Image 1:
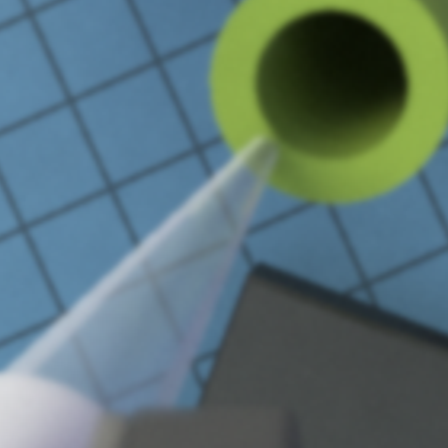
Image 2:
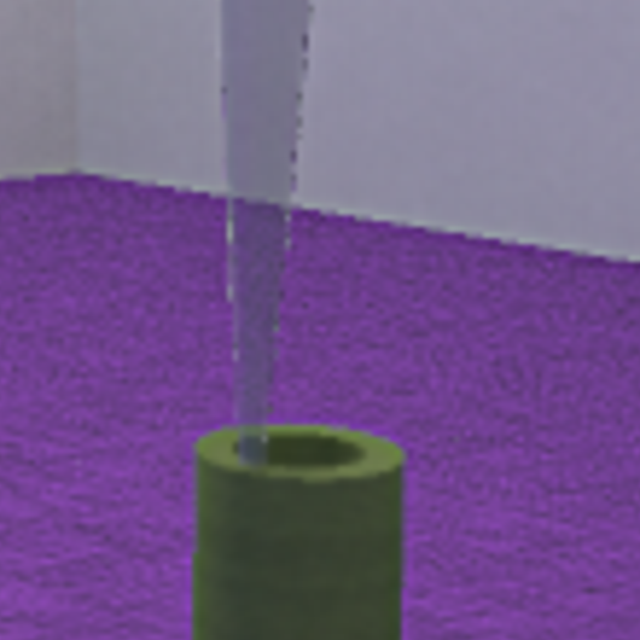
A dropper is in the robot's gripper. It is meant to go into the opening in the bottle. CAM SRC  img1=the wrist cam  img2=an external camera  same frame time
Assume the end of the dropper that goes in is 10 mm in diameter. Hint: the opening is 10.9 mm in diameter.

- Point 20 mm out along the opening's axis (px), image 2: [303, 209]
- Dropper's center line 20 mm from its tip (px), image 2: [258, 222]
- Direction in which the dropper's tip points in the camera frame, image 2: [-0.01, 0.99, 0.11]

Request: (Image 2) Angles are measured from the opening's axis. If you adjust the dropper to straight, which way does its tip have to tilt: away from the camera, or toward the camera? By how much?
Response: Toward the camera, 3 degrees
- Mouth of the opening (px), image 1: [331, 84]
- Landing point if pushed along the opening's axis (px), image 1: [264, 149]
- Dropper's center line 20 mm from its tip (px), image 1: [194, 249]
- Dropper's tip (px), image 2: [251, 463]

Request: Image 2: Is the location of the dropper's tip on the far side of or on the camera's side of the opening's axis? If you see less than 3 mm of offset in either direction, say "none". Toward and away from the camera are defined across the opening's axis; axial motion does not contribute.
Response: Camera's side

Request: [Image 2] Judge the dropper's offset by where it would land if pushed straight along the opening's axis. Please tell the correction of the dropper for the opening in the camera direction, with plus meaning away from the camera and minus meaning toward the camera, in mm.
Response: +5 mm
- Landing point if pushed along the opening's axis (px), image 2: [251, 465]
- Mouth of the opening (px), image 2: [299, 450]
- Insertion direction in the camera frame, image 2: [-0.01, 1.00, 0.05]
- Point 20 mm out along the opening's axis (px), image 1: [270, 157]
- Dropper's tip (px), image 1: [264, 150]

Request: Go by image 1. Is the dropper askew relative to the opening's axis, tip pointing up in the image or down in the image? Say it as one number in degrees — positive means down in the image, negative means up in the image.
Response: -3

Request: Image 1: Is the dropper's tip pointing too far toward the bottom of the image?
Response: No

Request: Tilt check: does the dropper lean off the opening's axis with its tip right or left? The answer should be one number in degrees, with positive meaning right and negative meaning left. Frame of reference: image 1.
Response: 0
